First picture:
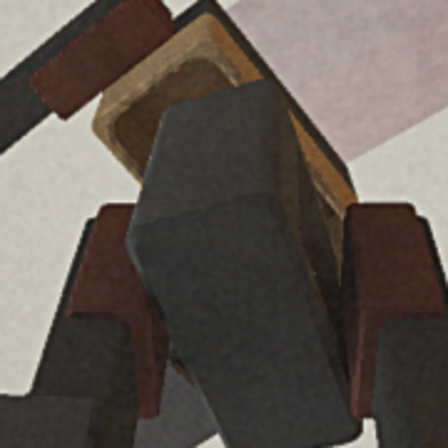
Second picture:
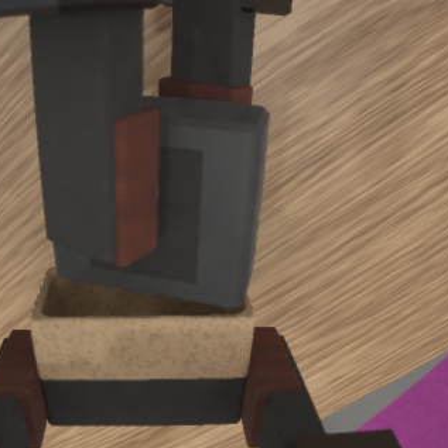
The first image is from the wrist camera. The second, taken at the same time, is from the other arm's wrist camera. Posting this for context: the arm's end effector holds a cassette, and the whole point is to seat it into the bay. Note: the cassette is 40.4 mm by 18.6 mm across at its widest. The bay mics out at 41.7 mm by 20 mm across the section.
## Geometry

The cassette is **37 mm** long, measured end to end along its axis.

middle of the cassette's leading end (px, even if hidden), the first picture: (259, 203)
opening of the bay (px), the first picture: (236, 188)
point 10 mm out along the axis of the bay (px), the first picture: (238, 217)
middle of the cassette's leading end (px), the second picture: (155, 272)
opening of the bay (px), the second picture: (142, 289)
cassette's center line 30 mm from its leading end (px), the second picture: (155, 138)
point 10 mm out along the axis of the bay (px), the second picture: (141, 247)
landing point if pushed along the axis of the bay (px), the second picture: (155, 284)
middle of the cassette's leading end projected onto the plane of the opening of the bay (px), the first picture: (258, 195)

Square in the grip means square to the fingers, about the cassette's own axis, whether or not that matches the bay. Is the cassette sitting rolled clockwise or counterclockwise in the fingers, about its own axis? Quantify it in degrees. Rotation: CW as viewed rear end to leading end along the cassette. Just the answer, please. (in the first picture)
counterclockwise, 18°

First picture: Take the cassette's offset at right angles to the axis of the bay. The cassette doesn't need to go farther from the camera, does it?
No, it doesn't.

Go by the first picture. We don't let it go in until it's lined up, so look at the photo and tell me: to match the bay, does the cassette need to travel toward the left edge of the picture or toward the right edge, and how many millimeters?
Toward the left edge, 3 mm

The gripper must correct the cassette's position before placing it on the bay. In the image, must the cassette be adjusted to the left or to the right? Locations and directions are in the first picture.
To the left

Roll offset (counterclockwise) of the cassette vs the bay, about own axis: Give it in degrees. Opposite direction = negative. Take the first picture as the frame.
-18

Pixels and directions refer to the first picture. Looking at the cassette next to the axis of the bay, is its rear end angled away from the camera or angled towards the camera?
away

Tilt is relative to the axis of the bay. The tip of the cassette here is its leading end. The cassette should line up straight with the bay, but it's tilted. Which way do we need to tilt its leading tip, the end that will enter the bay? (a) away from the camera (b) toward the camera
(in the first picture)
a

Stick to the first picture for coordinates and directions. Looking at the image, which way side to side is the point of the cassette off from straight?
Right

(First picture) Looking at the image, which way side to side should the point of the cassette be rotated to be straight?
Left

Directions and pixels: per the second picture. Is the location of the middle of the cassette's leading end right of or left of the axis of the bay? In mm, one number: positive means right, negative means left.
3

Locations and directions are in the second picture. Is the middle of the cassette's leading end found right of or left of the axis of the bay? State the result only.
right
